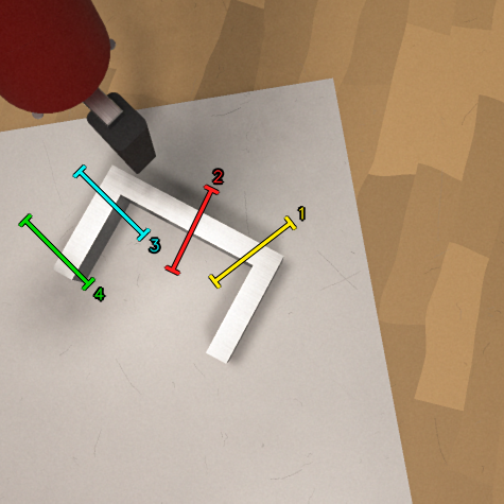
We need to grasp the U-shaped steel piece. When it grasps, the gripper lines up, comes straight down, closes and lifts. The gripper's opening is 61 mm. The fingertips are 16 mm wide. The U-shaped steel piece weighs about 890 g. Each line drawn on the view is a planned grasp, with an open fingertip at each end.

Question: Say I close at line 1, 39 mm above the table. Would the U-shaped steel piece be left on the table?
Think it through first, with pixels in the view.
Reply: Open fingertips: (214, 281) and (290, 223)
Way in: clear.
Between the pads: nothing. They close 8 mm short of it.
Answer: Yes.
